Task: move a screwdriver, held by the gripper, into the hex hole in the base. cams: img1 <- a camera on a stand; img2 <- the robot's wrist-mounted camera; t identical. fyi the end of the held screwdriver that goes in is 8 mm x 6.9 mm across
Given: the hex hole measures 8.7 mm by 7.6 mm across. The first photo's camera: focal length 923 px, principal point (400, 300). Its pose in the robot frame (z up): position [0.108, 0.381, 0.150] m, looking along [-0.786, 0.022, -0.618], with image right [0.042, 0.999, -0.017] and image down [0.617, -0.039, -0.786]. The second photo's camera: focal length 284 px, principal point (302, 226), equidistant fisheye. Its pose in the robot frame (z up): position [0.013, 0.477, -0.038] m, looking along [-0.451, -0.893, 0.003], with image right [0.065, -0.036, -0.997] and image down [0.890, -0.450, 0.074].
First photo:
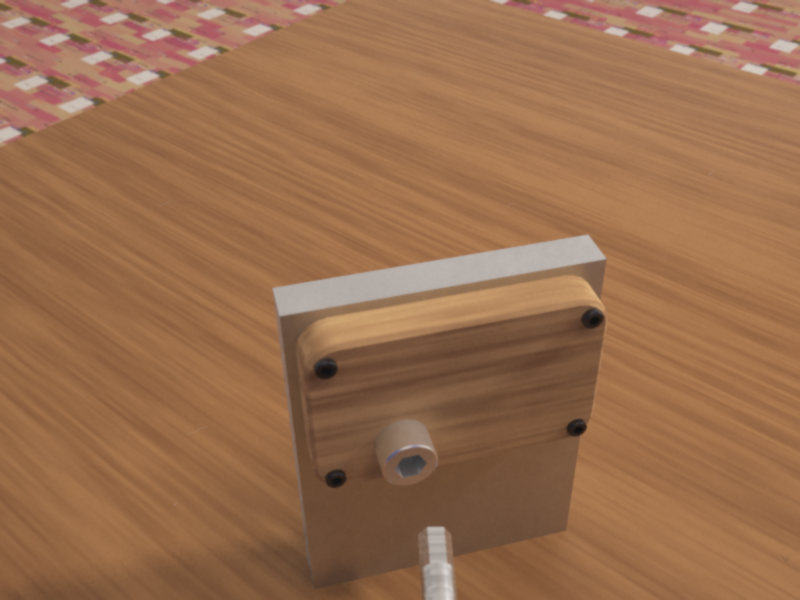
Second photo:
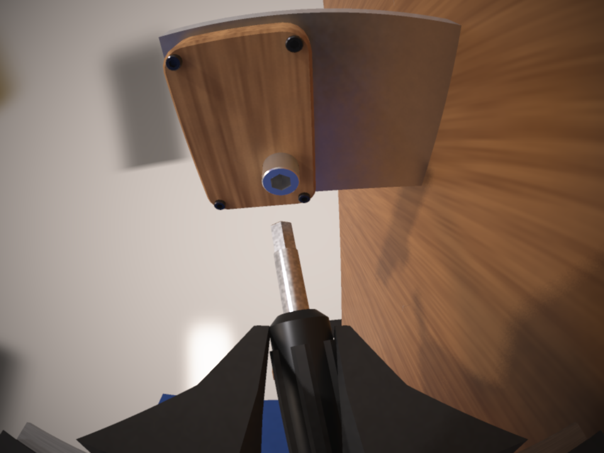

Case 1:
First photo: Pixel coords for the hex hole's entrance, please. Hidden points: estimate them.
(410, 466)
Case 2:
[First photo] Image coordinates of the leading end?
(434, 533)
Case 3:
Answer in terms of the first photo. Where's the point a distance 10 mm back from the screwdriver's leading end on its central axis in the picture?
(437, 571)
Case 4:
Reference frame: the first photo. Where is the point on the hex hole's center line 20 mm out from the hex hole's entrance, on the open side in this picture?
(432, 527)
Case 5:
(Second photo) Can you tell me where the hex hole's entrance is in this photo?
(280, 182)
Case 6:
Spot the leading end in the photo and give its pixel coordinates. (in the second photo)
(280, 225)
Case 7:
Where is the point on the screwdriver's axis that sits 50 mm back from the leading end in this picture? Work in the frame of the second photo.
(309, 378)
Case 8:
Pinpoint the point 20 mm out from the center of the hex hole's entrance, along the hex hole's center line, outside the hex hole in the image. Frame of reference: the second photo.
(281, 221)
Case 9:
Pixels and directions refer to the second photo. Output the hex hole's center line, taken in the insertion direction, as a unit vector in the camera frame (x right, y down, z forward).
[-0.06, -0.77, 0.63]
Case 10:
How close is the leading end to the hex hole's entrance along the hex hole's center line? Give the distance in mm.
21.8 mm
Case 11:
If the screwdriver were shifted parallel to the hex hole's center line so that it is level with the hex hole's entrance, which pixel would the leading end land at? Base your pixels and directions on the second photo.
(280, 182)
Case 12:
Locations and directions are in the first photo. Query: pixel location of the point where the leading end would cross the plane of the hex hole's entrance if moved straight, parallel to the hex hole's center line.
(410, 466)
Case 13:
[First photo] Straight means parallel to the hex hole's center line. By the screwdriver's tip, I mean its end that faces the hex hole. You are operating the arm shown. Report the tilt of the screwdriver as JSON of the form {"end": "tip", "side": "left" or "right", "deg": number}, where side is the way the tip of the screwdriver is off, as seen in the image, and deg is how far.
{"end": "tip", "side": "right", "deg": 13}
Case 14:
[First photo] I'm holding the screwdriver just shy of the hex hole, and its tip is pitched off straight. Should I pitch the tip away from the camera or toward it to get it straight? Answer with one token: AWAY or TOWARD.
AWAY
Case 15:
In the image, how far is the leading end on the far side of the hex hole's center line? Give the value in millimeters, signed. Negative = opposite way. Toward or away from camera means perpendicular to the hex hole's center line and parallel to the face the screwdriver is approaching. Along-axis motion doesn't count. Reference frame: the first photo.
-0.1
